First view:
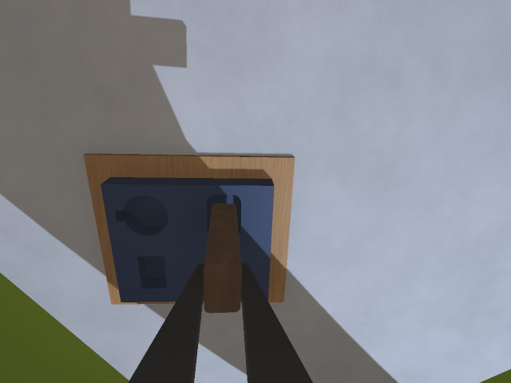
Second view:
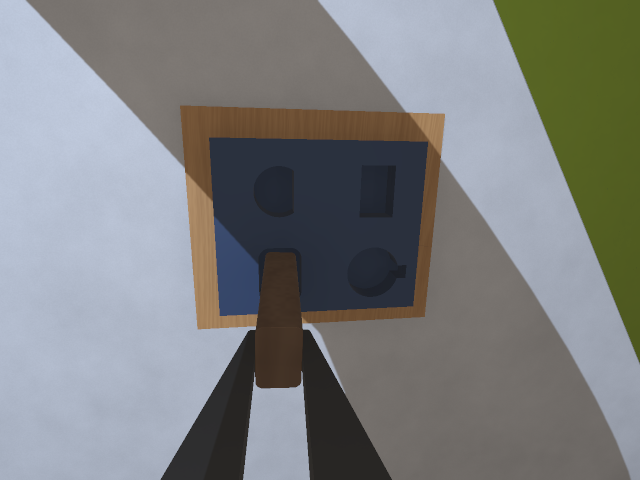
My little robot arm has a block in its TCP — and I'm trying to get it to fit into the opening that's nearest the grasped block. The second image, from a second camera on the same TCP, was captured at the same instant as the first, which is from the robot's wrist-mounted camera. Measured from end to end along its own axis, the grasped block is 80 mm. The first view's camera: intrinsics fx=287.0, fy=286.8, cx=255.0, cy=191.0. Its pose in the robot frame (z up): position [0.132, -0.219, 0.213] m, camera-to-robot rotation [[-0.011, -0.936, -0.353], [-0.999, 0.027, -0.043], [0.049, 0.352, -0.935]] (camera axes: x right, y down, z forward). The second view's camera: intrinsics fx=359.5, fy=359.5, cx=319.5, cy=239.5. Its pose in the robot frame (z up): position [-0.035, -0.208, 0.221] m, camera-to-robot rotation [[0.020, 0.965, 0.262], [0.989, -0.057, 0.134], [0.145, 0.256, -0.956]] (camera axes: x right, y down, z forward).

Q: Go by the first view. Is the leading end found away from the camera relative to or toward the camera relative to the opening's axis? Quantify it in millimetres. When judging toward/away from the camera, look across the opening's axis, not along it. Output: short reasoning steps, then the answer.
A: The first view: leading end at (223, 220), opening at (223, 216)
The second view: leading end at (280, 273), opening at (280, 275)
Let g be the gap along the axis, d the offset away from the first view's camera, and s the offset to the right in the first view
s ≈ 0.3 mm
In the first view it looks 3.2 mm out along the axis: 0.43 g + 0.9 d = 3.2
In the second view it looks -1.3 mm out along the axis: 0.35 g - 0.91 d - 0.2 s = -1.3
Solving: g = 2.5 mm, d = 2.3 mm
Final answer: Away, 2.3 mm

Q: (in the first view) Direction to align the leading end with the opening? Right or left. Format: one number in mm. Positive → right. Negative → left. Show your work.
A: Leading end at (223, 220), opening at (223, 216)
Gap along the axis ≈ 2.5 mm
Pushed straight in, it lands at (224, 219)
Its miss has a component of 0.5 px right
Scale that way ≈ 1.36 px/mm
Offset = 0.5 / 1.36 = 0.4 mm
Final answer: -0.4

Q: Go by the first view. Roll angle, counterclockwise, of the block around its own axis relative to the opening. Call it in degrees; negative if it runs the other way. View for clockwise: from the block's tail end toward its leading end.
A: -2

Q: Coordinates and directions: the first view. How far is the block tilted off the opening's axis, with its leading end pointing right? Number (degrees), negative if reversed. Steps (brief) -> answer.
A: Leading end at (223, 220)
50 mm back along its center line: (223, 255)
If it were straight, that would be at (219, 259)
The difference has a component of 3.6 px right
At about 1.77 px/mm, that's 3.6 / 1.77 = 2.0 mm
Its tail end leans asin(2.0 / 50) = 2° that way, so its leading end points left
Final answer: -2

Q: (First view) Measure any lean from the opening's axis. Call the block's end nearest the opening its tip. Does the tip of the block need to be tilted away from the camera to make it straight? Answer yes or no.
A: no

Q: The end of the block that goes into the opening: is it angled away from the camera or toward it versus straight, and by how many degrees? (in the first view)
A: Away from the camera, 3°

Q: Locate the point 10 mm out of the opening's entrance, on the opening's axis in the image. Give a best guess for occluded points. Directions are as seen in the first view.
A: (223, 222)

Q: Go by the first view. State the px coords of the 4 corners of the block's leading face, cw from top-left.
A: (211, 203), (236, 203), (235, 236), (211, 236)

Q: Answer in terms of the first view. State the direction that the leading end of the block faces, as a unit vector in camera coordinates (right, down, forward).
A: [-0.10, -0.30, 0.95]

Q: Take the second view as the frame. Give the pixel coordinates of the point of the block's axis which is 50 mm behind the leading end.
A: (279, 317)

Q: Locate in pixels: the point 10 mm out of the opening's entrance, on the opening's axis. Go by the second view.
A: (281, 282)

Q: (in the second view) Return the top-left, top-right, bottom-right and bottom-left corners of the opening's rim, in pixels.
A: (258, 248), (301, 247), (301, 301), (259, 303)

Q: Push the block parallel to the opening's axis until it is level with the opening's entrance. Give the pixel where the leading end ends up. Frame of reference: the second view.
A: (280, 272)
